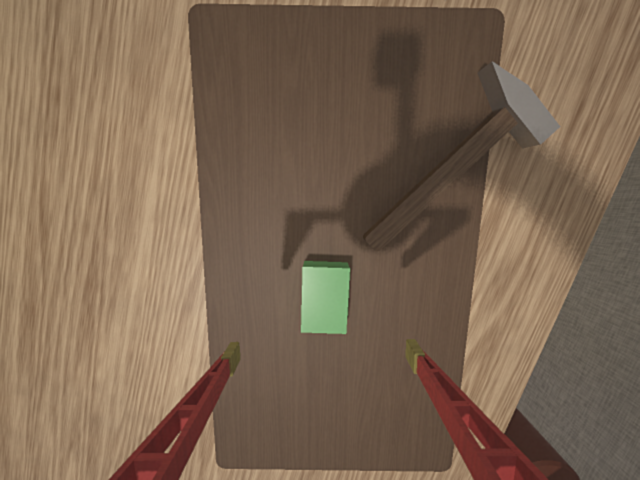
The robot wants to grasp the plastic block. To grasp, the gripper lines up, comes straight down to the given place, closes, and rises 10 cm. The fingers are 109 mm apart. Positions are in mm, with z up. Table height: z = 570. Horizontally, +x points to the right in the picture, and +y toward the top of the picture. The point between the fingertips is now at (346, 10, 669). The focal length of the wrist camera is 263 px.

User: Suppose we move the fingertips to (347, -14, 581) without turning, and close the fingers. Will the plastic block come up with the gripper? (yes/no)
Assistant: yes

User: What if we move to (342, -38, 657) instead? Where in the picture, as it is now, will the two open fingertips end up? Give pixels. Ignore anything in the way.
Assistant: (243, 401) and (391, 399)

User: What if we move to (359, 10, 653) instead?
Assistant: (264, 337) and (415, 335)

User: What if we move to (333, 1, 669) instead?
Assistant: (220, 362) and (384, 360)

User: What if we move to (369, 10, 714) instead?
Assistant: (258, 404) and (481, 401)

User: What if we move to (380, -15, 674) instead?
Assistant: (291, 390) and (457, 387)

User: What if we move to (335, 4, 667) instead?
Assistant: (225, 356) and (387, 354)

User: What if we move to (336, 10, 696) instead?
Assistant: (208, 378) and (403, 375)

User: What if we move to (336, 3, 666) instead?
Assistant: (227, 357) and (388, 354)
